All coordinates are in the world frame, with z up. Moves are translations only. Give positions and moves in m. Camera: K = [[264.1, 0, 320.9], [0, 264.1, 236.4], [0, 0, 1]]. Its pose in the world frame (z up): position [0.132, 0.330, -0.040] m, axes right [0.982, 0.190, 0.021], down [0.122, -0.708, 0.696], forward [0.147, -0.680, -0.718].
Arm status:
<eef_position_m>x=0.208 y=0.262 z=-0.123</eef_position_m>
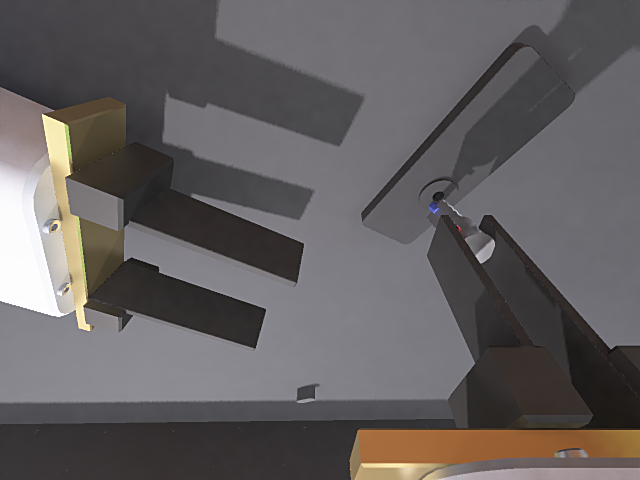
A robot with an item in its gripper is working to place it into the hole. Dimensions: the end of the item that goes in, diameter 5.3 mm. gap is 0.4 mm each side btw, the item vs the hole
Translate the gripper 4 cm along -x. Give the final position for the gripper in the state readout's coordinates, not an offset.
x=0.168 y=0.262 z=-0.123
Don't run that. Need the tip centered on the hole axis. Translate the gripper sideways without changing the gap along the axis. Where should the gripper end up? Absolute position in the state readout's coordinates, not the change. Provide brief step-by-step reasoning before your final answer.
Now at x=0.208 y=0.262 z=-0.123
Move by x=0.000 y=0.006 z=0.000
x: 0.208 + 0.000 = 0.208
y: 0.262 + 0.006 = 0.268
z: -0.123 + 0.000 = -0.123
=> x=0.208 y=0.268 z=-0.123
